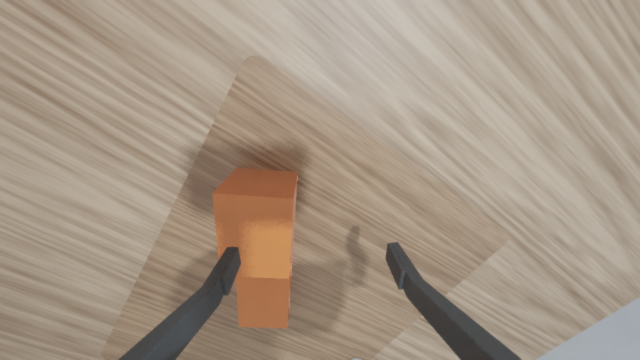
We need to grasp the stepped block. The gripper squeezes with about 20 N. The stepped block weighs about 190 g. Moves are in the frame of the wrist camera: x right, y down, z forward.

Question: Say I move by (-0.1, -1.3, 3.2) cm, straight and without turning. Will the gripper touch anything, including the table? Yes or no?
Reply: Yes
